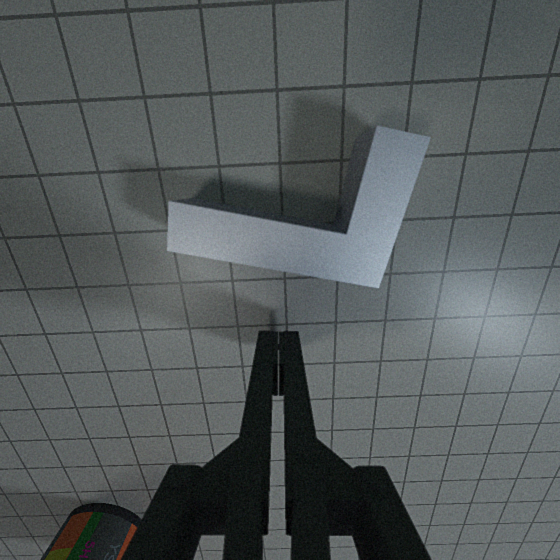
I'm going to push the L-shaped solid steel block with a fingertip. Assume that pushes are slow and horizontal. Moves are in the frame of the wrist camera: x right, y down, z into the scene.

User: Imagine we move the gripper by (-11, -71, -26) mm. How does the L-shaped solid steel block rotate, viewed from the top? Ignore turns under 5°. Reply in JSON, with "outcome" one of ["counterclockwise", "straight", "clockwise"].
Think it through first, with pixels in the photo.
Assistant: The push goes from (278, 346) to (246, 159).
In the photo, it goes mostly up.
The center of mass is at (306, 225).
The push's line passes left of the center of mass.
Pushing up, left of the center of mass, turns it clockwise.
Answer: {"outcome": "clockwise"}

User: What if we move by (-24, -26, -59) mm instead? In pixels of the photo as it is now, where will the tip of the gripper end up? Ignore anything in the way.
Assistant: (161, 298)

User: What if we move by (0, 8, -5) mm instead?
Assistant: (278, 369)

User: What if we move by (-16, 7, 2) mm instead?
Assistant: (243, 361)
